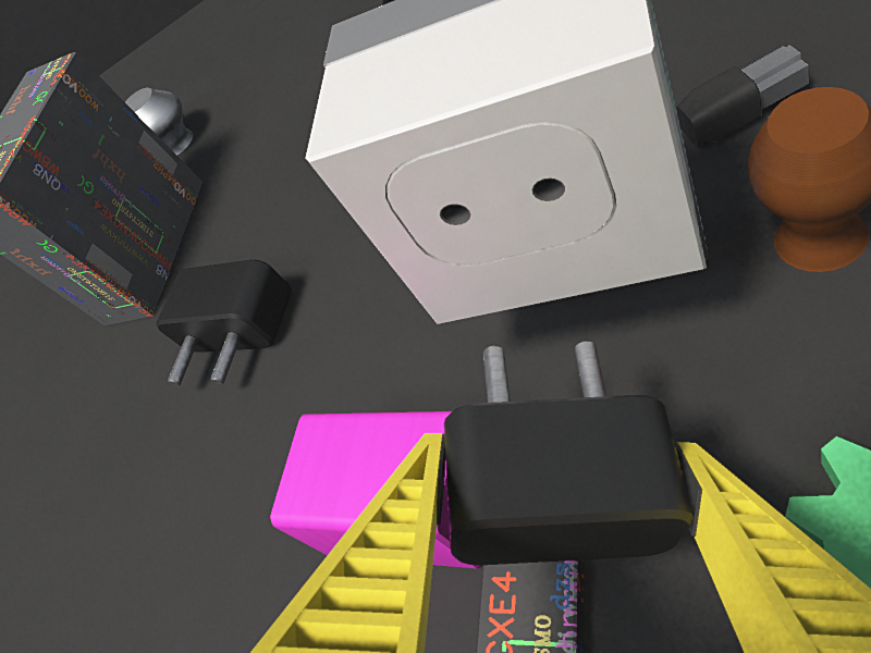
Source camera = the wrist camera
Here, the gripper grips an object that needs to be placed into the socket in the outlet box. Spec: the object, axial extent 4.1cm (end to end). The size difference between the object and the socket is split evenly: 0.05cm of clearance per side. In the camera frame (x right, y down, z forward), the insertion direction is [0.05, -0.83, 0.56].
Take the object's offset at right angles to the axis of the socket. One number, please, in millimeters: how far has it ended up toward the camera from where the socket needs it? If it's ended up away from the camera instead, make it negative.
-26.3 mm

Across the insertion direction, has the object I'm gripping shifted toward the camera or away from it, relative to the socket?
It has shifted away from the camera.

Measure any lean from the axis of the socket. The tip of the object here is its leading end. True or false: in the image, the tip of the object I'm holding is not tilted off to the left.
False

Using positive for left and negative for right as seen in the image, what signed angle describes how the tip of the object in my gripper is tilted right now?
6°

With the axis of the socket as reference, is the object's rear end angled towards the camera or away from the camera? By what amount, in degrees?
2° towards

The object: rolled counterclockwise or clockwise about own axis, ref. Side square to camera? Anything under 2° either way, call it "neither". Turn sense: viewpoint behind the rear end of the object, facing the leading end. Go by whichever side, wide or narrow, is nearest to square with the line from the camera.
clockwise

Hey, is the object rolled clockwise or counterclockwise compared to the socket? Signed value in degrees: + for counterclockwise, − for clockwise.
-23

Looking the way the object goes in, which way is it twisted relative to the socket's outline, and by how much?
Clockwise, 23°

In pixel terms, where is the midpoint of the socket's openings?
[500, 202]

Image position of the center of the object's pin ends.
[539, 347]

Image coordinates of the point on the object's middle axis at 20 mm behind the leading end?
[552, 434]

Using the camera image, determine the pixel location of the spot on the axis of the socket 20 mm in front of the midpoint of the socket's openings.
[500, 286]

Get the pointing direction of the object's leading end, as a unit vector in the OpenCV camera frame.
[-0.05, -0.80, 0.60]

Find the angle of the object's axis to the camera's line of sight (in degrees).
57

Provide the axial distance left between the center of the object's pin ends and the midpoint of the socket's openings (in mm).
16.5

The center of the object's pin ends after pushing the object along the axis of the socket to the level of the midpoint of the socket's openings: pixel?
[537, 284]
